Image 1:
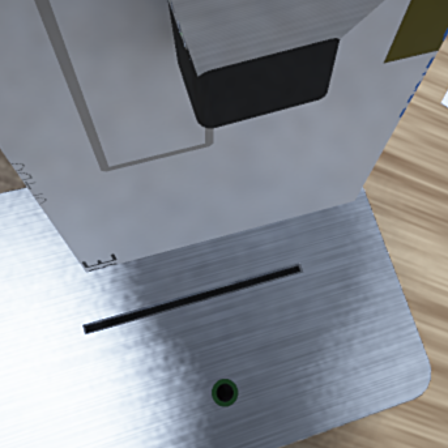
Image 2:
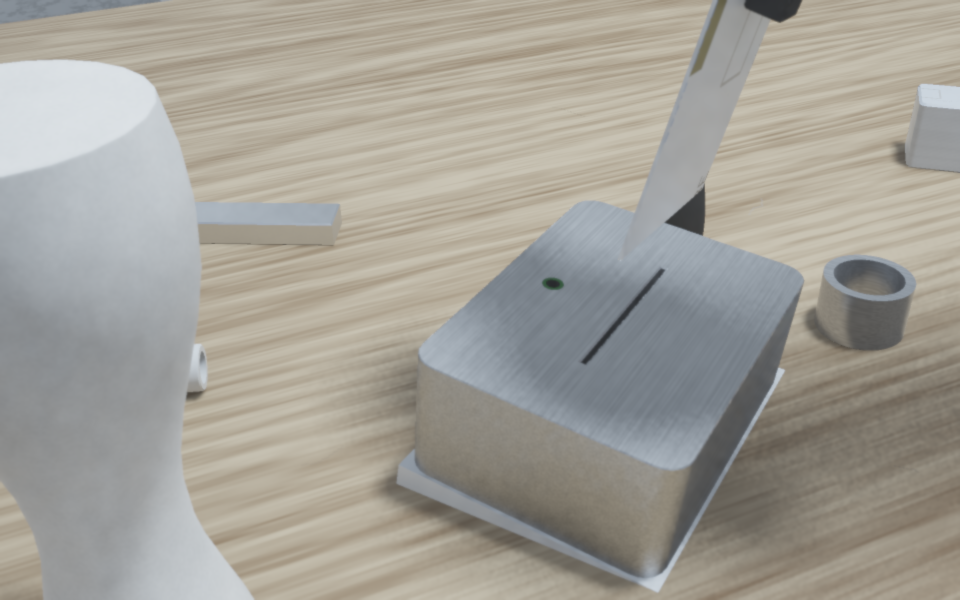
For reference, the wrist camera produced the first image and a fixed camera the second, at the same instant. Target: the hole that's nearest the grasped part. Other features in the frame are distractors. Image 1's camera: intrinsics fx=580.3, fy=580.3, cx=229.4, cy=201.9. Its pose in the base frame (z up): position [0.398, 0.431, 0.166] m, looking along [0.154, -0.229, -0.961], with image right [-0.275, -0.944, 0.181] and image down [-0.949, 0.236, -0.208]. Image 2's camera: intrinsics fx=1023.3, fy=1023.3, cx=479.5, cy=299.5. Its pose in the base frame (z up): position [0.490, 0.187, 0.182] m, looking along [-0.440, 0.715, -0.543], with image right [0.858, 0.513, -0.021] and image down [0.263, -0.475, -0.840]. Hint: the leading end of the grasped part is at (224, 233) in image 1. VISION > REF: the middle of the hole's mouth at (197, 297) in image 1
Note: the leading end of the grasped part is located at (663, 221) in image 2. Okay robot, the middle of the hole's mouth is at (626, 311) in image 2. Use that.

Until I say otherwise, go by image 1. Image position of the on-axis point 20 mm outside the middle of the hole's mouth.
(207, 283)

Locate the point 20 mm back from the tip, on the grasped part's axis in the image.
(226, 190)

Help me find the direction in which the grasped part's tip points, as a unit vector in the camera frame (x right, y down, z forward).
[-0.03, 0.40, 0.92]

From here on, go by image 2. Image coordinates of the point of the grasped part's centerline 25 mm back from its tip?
(696, 135)

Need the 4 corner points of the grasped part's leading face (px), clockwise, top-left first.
(620, 257), (697, 189), (700, 191), (623, 258)

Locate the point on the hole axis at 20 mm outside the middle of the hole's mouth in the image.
(637, 251)

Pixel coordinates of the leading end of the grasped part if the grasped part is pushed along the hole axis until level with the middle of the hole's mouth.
(642, 326)

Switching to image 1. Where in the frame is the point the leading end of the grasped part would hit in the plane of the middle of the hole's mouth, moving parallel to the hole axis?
(204, 267)

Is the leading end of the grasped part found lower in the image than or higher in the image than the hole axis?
higher

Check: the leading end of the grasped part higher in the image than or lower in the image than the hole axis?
higher

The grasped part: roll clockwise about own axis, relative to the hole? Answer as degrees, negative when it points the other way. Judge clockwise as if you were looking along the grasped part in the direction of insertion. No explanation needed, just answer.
1

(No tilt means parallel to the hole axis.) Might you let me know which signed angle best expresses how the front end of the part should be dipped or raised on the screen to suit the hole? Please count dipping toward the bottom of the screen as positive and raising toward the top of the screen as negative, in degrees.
-6°

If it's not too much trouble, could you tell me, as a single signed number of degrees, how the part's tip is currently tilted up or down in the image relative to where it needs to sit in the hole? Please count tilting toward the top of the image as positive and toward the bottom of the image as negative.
-6°

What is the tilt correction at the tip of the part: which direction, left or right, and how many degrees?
Left, 7°

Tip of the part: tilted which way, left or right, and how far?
7° to the right

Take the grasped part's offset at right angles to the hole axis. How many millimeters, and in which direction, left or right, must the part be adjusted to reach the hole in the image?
1.6 mm, left

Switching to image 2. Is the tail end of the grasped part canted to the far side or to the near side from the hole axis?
far side

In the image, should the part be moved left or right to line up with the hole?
Left

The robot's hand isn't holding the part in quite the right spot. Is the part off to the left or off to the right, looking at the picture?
It's off to the right.

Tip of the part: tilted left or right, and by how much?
Left by 9°
